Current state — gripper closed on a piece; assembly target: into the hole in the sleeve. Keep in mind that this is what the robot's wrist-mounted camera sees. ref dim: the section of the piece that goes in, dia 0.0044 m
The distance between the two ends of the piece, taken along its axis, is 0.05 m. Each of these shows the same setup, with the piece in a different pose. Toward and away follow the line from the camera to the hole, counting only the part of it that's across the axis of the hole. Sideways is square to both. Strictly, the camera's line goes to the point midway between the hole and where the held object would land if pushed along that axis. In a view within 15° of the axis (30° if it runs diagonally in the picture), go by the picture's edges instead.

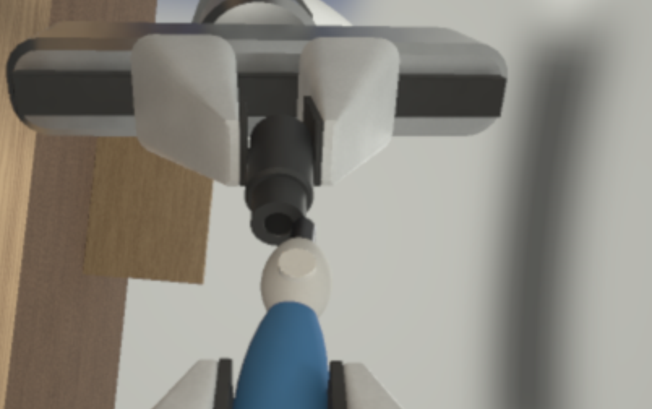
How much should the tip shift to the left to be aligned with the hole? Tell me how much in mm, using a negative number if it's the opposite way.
5
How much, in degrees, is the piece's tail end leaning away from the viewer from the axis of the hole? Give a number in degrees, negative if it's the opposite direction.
6
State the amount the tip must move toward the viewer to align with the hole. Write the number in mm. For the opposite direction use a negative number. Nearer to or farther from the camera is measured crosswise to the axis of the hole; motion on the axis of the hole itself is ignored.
0

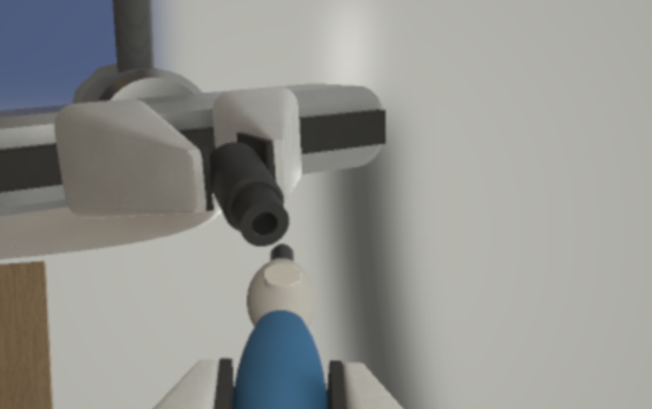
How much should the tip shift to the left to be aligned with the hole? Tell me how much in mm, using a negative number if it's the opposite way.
0

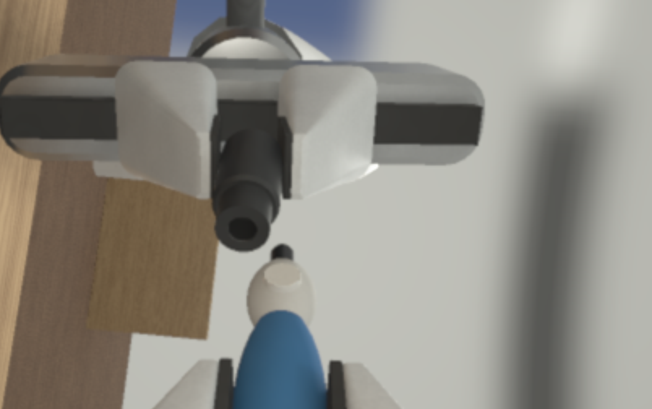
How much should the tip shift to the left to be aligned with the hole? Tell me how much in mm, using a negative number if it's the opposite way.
7
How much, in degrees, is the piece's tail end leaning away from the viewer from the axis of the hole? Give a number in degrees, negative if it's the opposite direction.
0
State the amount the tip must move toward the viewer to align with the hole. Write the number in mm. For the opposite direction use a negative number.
4

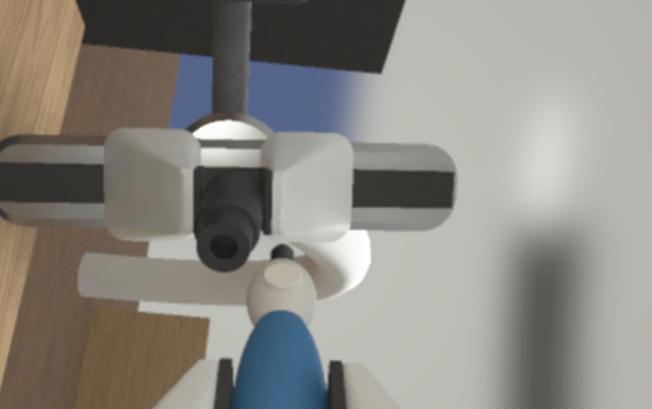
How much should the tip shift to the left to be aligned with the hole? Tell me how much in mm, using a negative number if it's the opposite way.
11
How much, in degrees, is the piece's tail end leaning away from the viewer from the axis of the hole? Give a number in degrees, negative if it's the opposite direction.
12

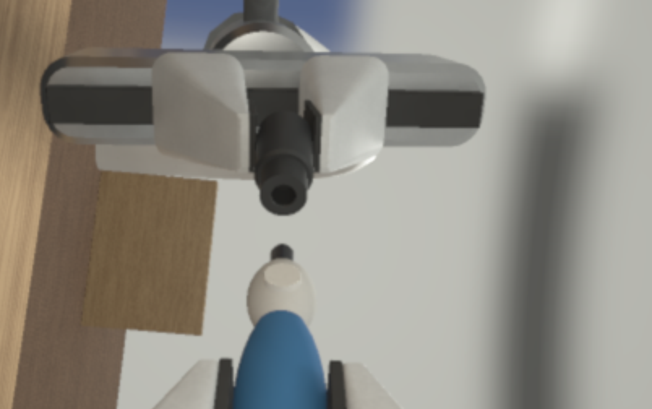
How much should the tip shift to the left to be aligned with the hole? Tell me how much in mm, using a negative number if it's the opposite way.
0
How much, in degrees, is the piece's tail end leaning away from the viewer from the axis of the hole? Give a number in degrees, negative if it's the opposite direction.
0
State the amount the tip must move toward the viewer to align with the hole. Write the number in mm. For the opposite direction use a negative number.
0
